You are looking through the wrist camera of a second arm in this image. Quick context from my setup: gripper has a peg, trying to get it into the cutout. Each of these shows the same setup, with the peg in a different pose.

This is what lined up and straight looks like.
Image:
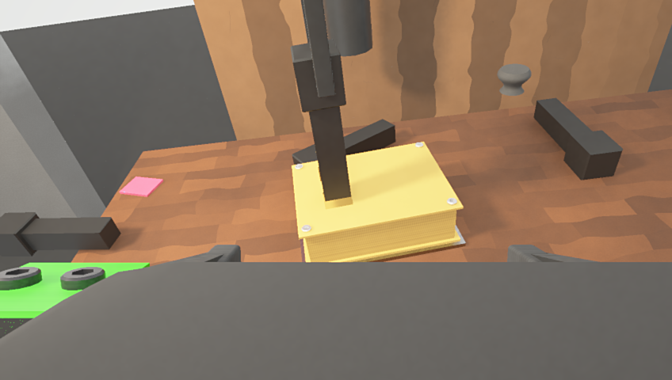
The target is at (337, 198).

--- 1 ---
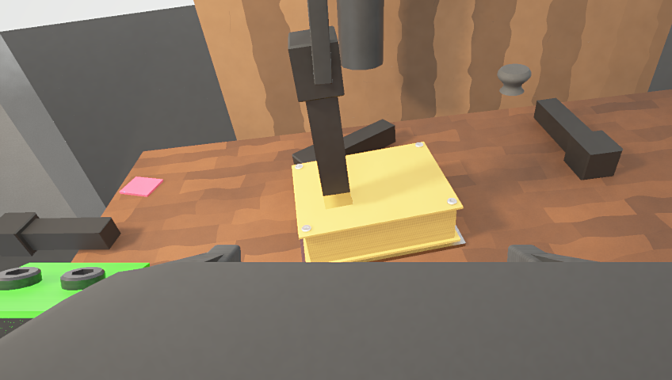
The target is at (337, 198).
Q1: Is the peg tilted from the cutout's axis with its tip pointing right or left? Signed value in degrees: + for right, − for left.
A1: 0
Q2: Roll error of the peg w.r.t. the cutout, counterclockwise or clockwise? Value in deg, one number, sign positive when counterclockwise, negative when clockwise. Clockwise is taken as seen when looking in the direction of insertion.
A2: -3
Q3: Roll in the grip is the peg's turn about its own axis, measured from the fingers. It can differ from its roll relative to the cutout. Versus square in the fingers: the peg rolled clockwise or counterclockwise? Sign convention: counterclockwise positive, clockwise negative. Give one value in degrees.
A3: 0
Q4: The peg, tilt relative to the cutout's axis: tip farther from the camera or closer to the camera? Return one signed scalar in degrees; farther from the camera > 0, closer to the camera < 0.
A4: 0
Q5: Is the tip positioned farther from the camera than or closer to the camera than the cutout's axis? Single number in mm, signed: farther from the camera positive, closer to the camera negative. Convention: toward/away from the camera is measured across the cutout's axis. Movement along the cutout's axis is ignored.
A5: -6.0
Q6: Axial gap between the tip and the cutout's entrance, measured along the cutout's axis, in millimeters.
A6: 14.6 mm

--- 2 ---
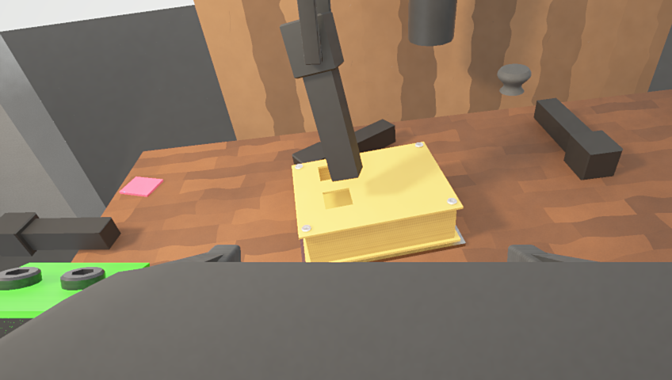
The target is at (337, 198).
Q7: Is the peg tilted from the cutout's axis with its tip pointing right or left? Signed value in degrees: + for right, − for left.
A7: +7
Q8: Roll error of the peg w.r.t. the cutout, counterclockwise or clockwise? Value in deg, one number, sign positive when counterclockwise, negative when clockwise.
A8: -18
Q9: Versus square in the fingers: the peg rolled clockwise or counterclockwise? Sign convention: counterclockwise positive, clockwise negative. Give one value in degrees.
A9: +1
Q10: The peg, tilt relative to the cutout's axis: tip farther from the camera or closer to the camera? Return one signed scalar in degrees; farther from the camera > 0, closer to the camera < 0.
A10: -15
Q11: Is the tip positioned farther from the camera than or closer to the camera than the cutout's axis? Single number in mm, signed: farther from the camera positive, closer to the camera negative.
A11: -2.6
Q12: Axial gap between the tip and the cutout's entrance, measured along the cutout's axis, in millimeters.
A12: 20.2 mm

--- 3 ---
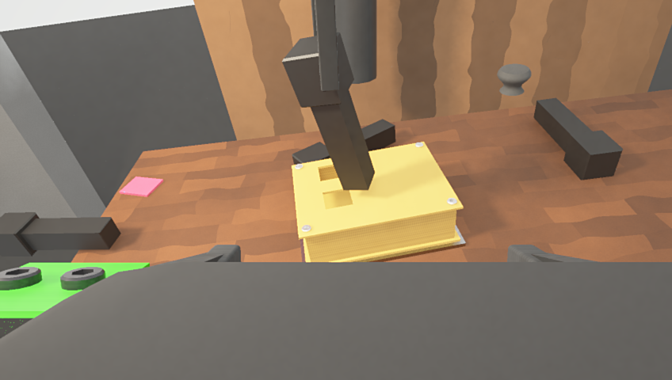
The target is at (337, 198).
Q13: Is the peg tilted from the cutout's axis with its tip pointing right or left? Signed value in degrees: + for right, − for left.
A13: +10
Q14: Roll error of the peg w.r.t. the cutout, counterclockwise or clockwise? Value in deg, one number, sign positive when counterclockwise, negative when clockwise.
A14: -28
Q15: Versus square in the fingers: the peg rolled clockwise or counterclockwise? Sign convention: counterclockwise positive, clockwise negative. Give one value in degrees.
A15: -28
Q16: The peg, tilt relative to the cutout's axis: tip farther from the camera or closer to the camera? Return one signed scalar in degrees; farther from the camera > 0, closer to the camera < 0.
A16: +2
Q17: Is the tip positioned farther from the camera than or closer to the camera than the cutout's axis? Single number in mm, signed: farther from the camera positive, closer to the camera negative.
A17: +0.9
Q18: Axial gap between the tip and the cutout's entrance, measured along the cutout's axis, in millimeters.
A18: 10.7 mm

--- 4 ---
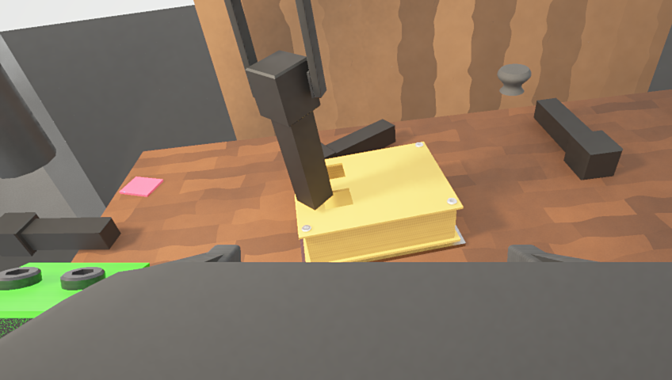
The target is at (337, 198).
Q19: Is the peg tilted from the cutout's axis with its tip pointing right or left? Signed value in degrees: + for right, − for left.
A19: +3
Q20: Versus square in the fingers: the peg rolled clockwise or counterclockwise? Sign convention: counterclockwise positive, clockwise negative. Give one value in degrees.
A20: -25
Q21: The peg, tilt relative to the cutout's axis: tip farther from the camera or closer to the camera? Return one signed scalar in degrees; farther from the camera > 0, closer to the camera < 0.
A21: +3
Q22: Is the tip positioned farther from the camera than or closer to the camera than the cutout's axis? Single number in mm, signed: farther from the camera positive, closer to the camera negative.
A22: -1.4
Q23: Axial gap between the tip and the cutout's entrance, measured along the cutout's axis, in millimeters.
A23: 4.4 mm

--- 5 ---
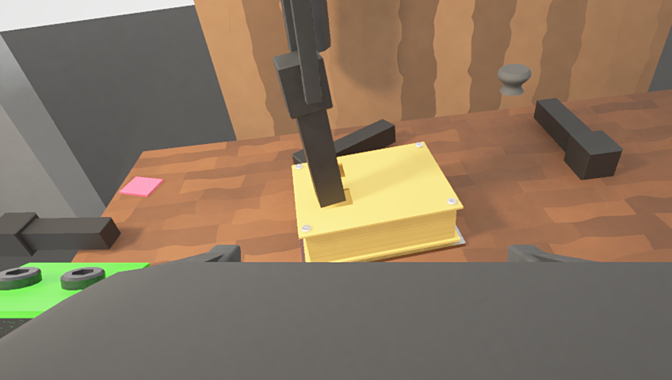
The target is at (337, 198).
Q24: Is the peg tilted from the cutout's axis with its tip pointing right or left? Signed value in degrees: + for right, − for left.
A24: +3
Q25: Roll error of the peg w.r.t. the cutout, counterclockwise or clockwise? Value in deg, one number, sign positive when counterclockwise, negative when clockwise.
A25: +7
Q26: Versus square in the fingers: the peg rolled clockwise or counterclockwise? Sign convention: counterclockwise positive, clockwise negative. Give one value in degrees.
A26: 0
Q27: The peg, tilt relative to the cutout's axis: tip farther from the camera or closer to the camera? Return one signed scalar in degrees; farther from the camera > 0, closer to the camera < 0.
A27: -3
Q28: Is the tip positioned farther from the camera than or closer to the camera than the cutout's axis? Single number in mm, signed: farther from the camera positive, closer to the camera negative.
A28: -0.4
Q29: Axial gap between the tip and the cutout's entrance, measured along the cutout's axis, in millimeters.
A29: 1.6 mm

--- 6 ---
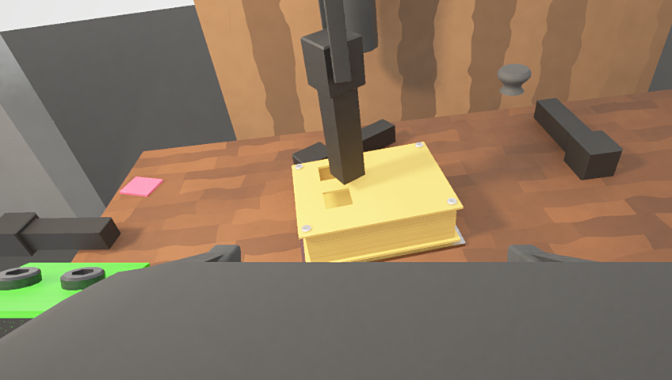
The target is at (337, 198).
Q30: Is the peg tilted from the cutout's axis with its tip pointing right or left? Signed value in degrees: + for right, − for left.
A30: 0
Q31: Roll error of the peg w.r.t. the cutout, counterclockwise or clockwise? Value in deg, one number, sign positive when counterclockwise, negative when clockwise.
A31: +25
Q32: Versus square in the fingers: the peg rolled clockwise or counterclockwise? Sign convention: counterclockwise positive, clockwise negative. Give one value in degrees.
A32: +25
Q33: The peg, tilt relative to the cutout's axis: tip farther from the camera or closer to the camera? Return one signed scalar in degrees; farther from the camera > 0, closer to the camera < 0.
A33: +2
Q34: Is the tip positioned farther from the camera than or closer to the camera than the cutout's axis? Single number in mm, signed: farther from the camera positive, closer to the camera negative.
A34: +14.4
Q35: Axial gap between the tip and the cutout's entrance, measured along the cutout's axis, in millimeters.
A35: 8.3 mm

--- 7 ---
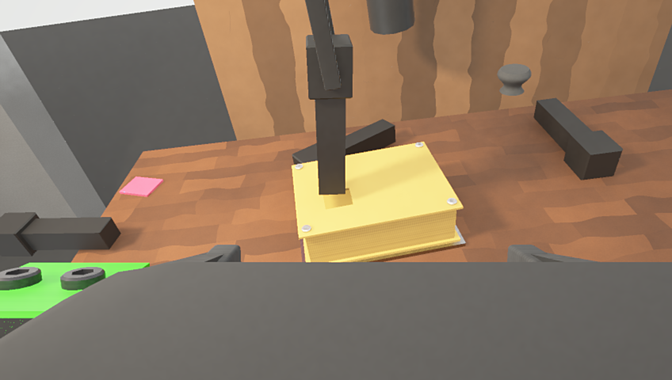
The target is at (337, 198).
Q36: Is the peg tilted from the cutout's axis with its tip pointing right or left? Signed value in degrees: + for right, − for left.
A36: -7
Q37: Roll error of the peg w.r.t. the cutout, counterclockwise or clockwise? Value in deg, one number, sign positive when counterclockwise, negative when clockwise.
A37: -4
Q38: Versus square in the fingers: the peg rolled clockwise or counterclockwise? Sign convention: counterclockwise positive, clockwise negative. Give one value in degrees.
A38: +3
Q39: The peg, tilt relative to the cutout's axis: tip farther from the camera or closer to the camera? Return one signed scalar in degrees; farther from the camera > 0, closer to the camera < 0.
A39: -4
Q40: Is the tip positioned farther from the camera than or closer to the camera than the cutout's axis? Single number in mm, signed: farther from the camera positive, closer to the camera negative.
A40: +2.8
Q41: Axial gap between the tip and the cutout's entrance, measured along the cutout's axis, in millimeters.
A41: 7.6 mm
